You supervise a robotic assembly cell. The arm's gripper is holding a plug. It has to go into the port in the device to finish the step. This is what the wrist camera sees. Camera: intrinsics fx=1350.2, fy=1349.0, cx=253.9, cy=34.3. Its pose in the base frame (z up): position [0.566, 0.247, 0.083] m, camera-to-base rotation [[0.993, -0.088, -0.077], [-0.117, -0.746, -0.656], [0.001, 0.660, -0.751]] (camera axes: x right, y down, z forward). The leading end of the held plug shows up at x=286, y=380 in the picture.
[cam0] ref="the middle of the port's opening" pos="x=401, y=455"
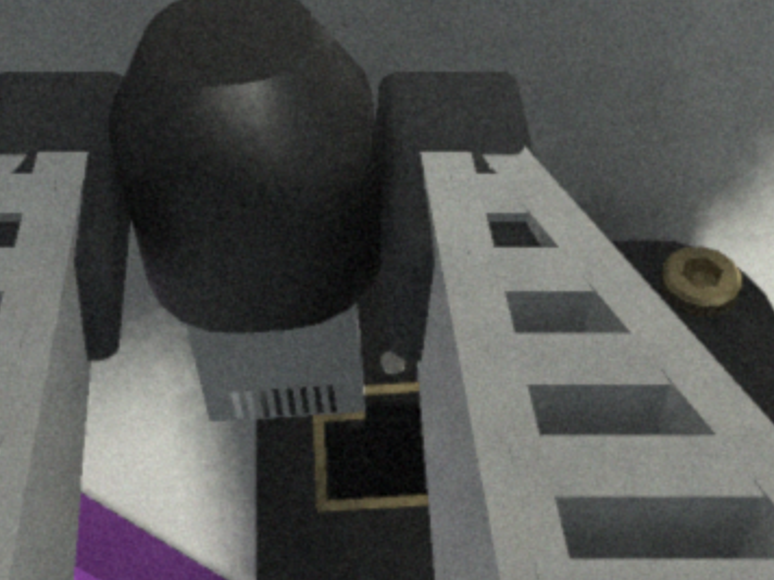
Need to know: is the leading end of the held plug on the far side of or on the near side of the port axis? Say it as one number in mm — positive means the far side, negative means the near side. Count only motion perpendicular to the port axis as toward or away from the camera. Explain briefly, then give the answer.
Tip at x=286, y=380, port at x=401, y=455
Gap along the axis ≈ 7.3 mm
Pushed straight in, it lands at x=296, y=433
Its miss has a component of 34.7 px to the far side
Scale that way ≈ 11.31 px/mm
Offset = 34.7 / 11.31 = 3.1 mm
Answer: 3.1
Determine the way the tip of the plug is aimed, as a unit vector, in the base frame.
[0.00, -1.00, -0.01]
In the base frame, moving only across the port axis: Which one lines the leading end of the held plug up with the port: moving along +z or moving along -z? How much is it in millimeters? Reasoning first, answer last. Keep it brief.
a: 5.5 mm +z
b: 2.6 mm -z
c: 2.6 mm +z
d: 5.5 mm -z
Move right ≈ 8.0 mm, along [1.00, 0.00, -0.06]
Move to the far side ≈ -3.1 mm, along [-0.06, 0.00, -1.00]
z: 8.0 × -0.06 + -3.1 × -1.0 = 2.6 mm
Answer: c
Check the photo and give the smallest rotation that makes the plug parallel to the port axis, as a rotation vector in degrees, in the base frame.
[0, 0, 0]
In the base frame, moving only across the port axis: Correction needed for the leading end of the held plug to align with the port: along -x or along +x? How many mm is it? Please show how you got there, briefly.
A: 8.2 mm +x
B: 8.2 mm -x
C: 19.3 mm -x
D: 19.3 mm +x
Move right ≈ 8.0 mm, along [1.00, 0.00, -0.06]
Move to the far side ≈ -3.1 mm, along [-0.06, 0.00, -1.00]
x: 8.0 × 1.0 + -3.1 × -0.06 = 8.2 mm
Answer: A
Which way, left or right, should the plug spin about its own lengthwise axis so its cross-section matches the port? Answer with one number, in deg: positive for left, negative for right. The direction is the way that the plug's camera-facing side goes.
0
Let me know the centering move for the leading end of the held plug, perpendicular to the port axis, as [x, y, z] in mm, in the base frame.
[8.2, 0.0, 2.6]
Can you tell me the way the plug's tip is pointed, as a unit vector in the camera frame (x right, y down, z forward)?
[0.11, 0.74, 0.66]
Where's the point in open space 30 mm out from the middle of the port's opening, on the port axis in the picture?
x=380, y=198
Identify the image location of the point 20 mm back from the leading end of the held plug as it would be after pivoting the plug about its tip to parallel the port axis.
x=256, y=206
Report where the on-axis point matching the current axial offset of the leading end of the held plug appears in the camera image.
x=397, y=402
